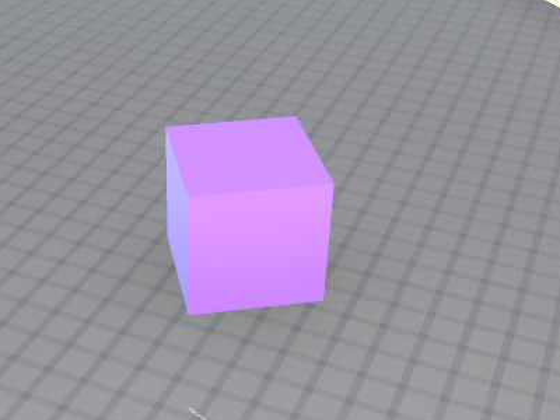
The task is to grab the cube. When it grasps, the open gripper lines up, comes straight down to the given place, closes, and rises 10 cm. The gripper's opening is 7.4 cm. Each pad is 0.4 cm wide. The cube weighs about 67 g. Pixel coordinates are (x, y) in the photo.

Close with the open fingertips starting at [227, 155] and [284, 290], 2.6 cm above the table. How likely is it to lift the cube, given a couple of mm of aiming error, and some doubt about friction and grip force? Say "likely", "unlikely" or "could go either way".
likely
